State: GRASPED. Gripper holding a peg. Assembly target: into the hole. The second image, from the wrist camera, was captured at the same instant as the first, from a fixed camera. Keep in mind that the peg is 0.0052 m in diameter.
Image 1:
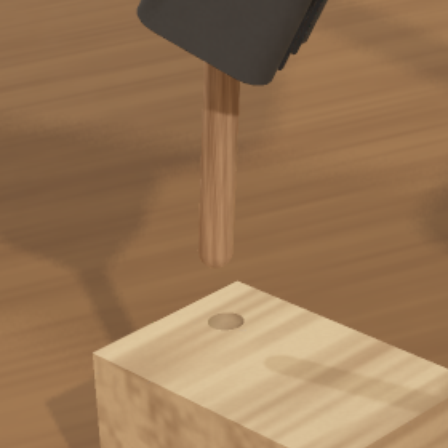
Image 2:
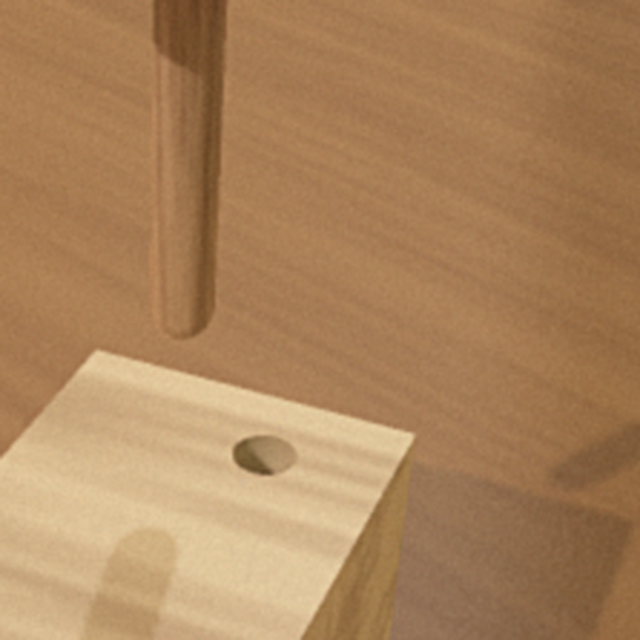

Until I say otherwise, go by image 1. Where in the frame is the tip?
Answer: (214, 265)

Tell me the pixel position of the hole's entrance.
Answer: (226, 321)

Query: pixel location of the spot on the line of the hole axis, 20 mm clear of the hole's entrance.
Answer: (220, 205)

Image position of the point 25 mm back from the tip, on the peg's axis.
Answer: (220, 112)

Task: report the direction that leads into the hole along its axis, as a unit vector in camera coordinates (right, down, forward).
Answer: [0.06, 0.89, 0.46]

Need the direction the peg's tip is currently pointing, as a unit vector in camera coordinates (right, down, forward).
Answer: [-0.02, 0.88, 0.48]

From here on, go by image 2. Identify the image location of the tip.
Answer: (181, 332)

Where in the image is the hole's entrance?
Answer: (264, 454)

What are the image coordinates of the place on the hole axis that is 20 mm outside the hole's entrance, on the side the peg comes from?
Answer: (276, 253)

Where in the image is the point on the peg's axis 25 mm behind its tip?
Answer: (188, 51)

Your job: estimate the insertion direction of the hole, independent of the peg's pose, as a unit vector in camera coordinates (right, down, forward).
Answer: [0.00, 0.79, 0.61]

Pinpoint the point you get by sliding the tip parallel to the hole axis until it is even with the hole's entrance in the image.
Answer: (179, 465)

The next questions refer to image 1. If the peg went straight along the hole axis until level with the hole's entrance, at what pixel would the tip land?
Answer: (218, 345)

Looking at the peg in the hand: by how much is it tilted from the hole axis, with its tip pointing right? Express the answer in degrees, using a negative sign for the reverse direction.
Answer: -5

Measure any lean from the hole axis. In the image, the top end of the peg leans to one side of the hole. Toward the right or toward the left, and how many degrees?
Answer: Toward the right, 5°

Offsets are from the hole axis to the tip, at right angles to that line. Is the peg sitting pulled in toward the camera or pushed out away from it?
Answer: Pulled in toward the camera, 7.5 mm.
